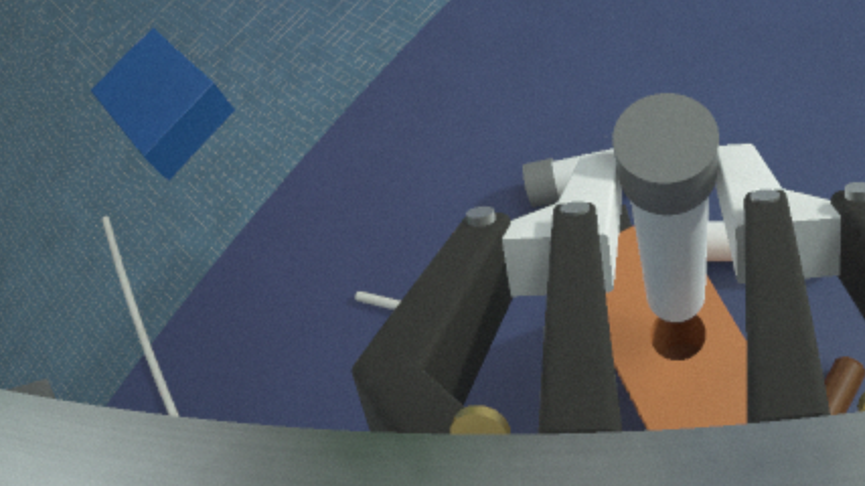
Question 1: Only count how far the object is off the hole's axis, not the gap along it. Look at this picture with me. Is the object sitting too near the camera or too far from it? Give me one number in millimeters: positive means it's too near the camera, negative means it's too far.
+2 mm
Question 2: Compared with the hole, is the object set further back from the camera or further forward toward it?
Further forward
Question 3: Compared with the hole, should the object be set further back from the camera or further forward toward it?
Further back
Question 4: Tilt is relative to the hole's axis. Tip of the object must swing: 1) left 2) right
2
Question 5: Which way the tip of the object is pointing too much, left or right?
It points too much to the left.
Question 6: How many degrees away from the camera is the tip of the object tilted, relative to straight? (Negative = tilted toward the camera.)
2°
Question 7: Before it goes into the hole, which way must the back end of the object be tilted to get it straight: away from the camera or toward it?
The back end must be tilted 2° away from the camera.
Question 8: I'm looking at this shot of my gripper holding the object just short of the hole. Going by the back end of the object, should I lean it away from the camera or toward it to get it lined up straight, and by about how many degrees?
Away from the camera, 2°
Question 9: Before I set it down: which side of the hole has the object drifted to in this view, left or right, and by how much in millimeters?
Right, 1 millimeter
